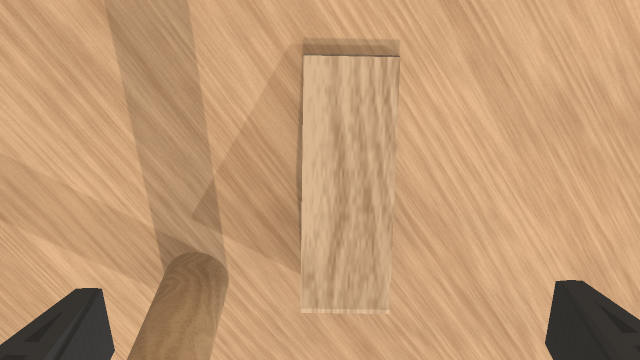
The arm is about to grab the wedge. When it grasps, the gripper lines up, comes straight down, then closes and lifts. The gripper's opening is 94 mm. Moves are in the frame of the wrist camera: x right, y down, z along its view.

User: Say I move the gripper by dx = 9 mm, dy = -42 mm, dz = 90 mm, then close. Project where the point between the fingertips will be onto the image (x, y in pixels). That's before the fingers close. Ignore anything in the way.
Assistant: [348, 145]

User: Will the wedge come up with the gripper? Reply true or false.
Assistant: true

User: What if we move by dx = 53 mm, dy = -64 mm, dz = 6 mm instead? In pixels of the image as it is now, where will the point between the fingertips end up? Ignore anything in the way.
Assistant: [562, 25]
